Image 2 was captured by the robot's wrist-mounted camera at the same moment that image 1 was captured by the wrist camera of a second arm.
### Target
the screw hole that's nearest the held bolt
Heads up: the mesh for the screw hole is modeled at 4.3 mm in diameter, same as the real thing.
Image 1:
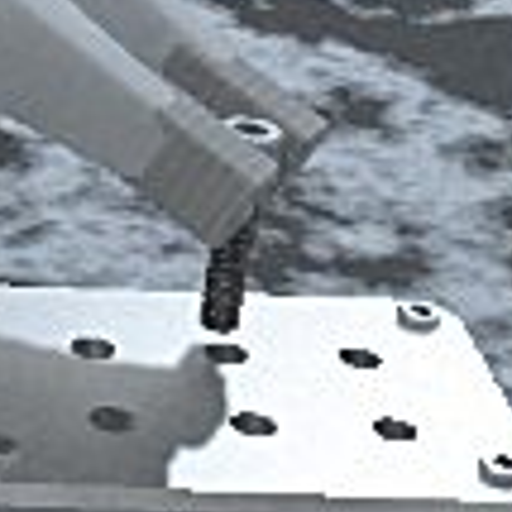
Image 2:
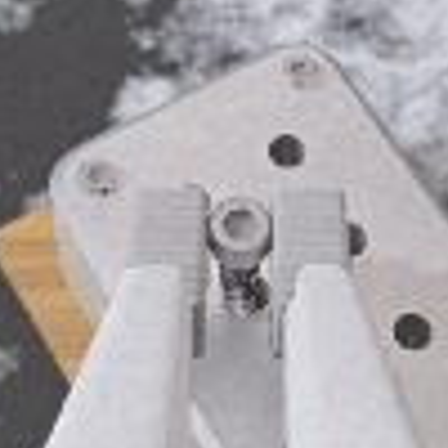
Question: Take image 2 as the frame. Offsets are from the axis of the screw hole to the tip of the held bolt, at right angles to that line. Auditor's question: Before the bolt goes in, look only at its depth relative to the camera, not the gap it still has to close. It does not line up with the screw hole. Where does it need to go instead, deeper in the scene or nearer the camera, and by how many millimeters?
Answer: Deeper in the scene, 1.8 mm
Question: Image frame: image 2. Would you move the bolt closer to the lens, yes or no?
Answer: No
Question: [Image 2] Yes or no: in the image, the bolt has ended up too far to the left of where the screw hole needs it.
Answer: Yes
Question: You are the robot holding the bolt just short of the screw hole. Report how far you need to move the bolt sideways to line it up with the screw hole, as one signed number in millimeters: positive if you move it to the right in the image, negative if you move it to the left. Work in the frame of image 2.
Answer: +1.2 mm
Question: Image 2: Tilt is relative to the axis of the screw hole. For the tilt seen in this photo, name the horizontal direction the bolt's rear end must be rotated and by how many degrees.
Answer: Right, 3°
